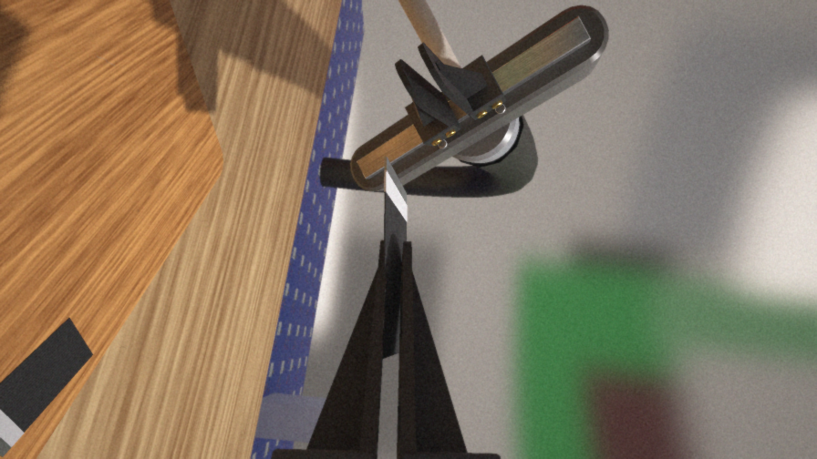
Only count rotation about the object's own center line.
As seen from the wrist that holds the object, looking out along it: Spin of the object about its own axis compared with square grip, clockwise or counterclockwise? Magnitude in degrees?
counterclockwise, 13°
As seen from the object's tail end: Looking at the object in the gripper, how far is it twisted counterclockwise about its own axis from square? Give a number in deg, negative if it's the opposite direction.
+13
